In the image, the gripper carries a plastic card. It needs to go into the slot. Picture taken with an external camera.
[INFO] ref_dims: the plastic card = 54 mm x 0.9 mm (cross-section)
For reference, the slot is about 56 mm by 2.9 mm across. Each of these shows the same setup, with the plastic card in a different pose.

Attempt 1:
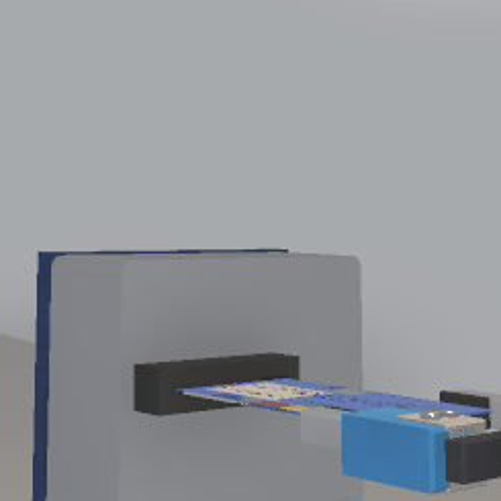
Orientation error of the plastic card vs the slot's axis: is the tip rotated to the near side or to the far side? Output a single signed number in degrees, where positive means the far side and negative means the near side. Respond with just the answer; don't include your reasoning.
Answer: 0
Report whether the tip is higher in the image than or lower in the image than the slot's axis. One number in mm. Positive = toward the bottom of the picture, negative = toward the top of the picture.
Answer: 0.1
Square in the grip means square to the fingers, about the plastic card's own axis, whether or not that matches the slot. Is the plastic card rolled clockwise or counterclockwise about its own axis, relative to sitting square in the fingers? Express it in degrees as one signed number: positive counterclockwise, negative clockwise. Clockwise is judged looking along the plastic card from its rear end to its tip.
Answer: 0
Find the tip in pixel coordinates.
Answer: (232, 385)
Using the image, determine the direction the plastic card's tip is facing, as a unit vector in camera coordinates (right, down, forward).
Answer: [-0.62, 0.11, 0.77]

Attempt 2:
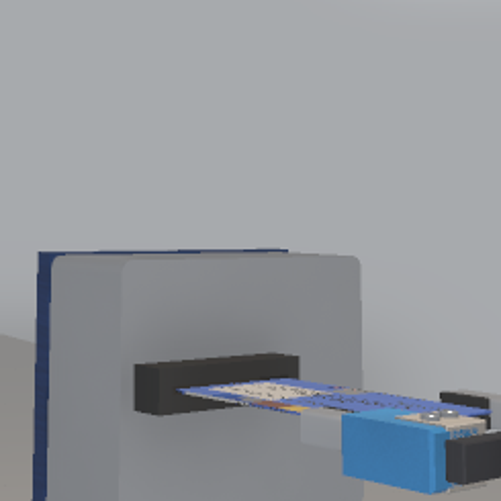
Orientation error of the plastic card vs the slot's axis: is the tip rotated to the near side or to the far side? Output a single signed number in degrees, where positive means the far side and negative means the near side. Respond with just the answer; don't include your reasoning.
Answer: 0
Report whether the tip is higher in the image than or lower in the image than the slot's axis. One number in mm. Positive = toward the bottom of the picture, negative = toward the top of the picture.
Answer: 0.0
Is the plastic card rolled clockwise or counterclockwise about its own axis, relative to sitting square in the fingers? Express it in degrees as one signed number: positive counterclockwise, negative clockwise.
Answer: 0
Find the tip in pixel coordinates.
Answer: (232, 384)
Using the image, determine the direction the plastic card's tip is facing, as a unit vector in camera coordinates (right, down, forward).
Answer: [-0.62, 0.11, 0.78]

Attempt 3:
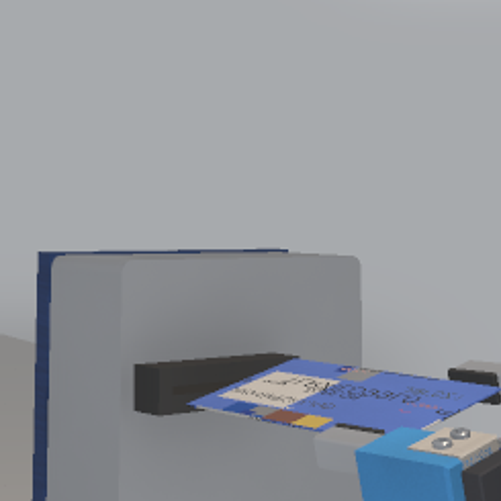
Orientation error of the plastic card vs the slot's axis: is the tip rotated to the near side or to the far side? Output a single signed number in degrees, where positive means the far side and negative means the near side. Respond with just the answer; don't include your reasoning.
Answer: 0
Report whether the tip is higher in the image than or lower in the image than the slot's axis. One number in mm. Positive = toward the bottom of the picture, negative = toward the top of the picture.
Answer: -1.7
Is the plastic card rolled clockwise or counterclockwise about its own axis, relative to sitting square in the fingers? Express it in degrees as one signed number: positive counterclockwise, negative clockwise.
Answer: 0
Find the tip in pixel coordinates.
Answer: (242, 381)
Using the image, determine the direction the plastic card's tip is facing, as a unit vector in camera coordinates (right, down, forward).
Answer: [-0.62, 0.11, 0.78]
